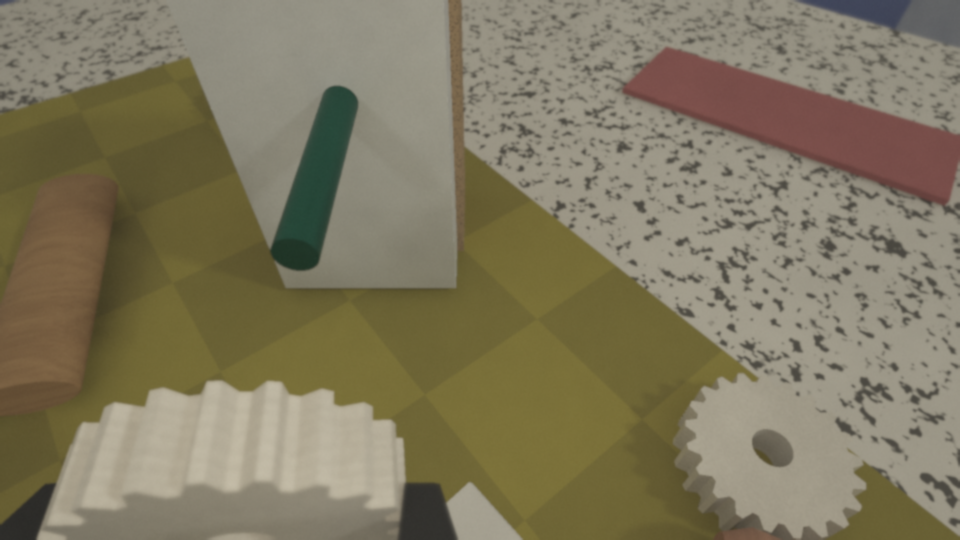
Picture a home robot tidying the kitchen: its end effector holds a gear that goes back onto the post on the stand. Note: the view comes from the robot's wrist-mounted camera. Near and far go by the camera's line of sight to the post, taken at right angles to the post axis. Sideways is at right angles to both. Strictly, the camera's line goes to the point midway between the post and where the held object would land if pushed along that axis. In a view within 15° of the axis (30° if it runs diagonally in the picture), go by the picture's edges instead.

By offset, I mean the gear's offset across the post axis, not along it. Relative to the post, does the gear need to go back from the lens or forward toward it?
Forward toward the lens, 4.0 mm.
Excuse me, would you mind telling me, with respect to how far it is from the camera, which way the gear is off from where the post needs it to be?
Too far from the camera
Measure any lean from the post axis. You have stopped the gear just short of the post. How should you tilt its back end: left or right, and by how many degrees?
Left, 7°
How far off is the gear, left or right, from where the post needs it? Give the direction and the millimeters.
2.4 mm right
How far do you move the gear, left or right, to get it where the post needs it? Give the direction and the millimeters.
2.4 mm left
